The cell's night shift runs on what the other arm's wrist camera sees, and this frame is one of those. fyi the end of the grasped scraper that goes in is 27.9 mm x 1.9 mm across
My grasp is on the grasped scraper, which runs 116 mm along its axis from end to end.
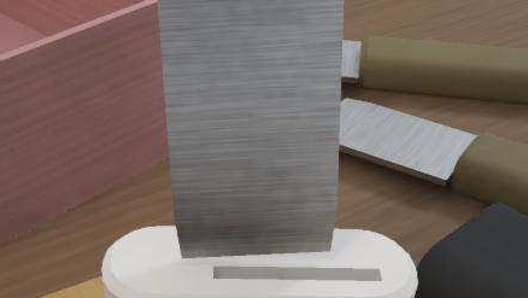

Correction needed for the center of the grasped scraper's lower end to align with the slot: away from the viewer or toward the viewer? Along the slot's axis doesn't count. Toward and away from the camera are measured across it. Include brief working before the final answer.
Tip at (255, 254), slot at (297, 273)
Gap along the axis ≈ 1.4 mm
Pushed straight in, it lands at (255, 260)
Its miss has a component of 9.2 px away from the viewer
Scale that way ≈ 3.61 px/mm
Offset = 9.2 / 3.61 = 2.5 mm
Answer: toward

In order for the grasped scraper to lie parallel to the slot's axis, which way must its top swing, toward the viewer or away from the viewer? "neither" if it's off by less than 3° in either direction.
toward

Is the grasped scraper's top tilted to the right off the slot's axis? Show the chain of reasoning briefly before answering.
Tip at (255, 254)
30 mm back along its center line: (251, 75)
If it were straight, that would be at (268, 94)
The difference has a component of 20.3 px to the left
At about 6.53 px/mm, that's 20.3 / 6.53 = 3.1 mm
Its top leans asin(3.1 / 30) = 6° that way, so its tip points to the right
Answer: no

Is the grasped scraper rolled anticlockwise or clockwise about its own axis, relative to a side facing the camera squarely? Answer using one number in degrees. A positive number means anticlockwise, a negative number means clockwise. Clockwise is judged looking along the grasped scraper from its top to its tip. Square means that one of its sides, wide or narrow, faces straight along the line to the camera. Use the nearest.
3
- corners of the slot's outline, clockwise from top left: (213, 265), (379, 268), (382, 281), (213, 278)
